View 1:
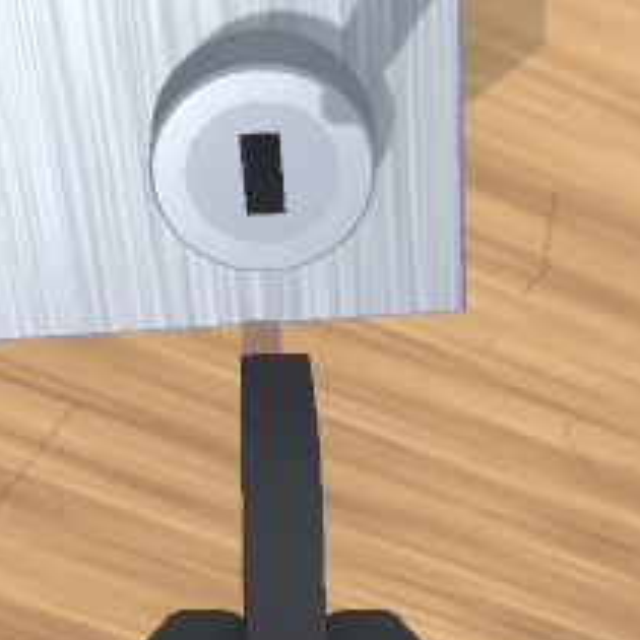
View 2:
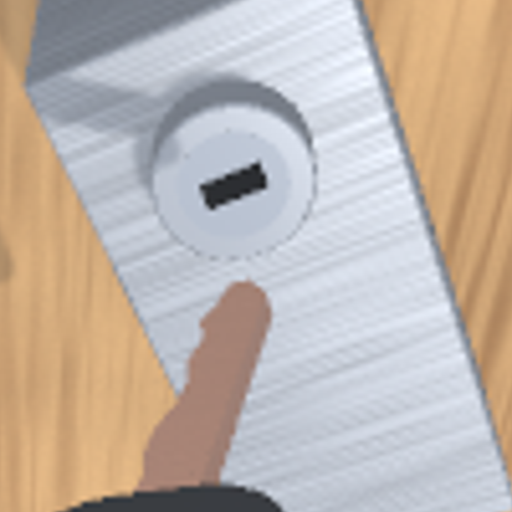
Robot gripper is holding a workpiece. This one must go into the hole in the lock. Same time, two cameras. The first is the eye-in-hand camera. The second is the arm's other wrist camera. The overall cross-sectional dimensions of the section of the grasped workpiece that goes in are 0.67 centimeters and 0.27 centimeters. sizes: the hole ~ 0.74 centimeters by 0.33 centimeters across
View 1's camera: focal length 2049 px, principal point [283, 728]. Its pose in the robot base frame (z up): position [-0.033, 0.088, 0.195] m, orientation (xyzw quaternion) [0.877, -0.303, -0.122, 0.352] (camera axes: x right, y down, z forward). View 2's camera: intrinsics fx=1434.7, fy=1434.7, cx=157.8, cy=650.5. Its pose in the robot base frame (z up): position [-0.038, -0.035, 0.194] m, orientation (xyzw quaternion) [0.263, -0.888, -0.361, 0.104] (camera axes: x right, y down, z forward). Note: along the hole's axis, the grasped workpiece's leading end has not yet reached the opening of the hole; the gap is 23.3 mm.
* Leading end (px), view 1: [260, 333]
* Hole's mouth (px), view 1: [262, 174]
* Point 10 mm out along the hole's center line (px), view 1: [261, 237]
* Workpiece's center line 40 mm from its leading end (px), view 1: [275, 570]
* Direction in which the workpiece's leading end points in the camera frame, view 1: [-0.03, -0.50, 0.86]
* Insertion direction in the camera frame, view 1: [0.00, -0.69, 0.72]
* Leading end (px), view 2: [243, 293]
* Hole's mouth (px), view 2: [233, 186]
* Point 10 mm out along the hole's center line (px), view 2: [237, 229]
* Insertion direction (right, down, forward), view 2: [0.00, -0.70, 0.72]
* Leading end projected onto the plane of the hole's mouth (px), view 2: [235, 185]
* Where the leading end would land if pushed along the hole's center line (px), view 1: [262, 176]
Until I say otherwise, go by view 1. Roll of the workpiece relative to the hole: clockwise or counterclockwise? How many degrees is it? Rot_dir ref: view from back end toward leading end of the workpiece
Clockwise, 4 degrees
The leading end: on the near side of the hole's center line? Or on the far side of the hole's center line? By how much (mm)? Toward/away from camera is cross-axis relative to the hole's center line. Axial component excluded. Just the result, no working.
Far side, 0.2 mm
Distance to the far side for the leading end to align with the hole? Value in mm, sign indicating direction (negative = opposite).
-0.2
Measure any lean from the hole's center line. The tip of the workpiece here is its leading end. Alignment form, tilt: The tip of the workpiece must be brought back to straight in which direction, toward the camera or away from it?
The tip must be brought back 14° toward the camera.
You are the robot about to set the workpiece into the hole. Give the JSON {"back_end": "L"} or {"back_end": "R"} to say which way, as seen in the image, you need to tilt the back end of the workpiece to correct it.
{"back_end": "L"}
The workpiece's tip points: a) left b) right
a
